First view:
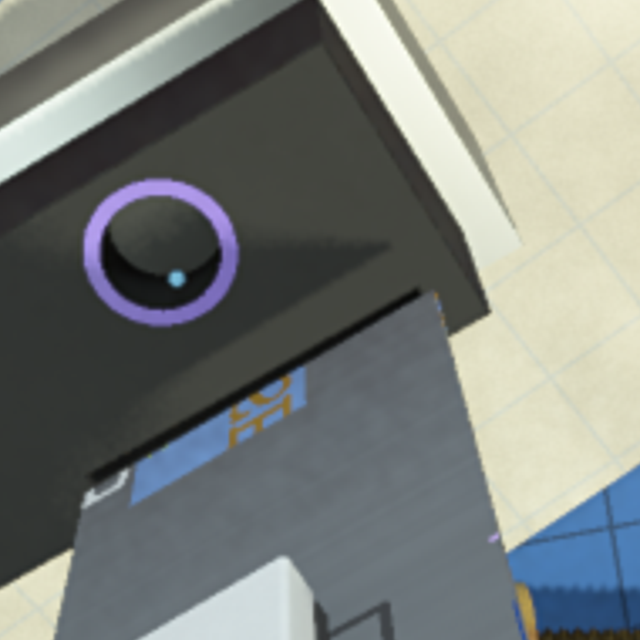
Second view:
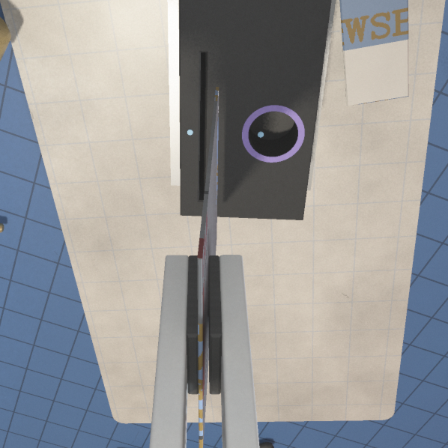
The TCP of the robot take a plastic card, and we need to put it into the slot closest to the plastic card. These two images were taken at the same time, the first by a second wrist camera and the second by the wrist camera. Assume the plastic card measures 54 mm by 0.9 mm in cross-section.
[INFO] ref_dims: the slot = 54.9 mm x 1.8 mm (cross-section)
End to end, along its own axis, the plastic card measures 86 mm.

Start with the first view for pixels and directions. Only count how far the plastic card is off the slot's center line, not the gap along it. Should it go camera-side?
No.
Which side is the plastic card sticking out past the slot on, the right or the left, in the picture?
right
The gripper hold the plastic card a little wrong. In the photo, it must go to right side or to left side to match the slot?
Left side
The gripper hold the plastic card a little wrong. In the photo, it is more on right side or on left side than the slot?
Right side
